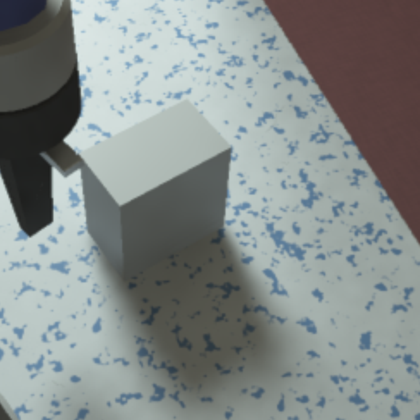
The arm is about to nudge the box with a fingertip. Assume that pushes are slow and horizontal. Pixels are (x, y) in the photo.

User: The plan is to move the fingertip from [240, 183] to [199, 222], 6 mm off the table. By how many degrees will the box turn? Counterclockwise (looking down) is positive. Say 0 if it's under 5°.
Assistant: -11
